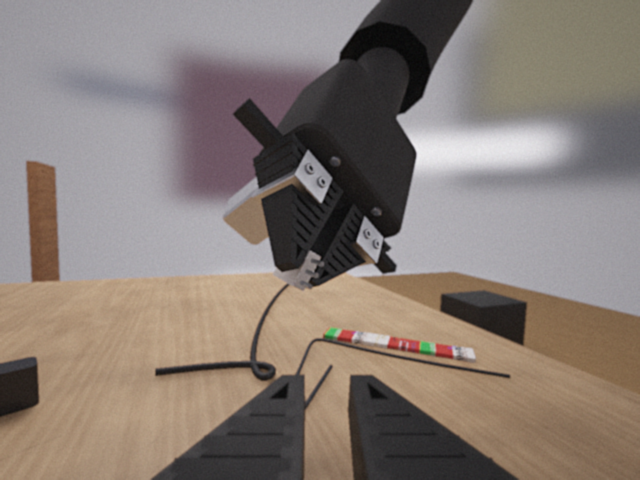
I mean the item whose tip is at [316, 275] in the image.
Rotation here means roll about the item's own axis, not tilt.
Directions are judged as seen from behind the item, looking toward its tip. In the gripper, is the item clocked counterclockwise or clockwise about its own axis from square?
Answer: Clockwise
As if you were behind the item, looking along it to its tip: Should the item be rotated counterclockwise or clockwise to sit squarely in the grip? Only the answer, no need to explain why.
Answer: Counterclockwise
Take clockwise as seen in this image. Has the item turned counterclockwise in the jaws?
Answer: Yes
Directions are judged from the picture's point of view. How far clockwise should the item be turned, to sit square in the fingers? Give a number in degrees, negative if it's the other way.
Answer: 12
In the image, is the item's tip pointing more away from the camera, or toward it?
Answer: Toward
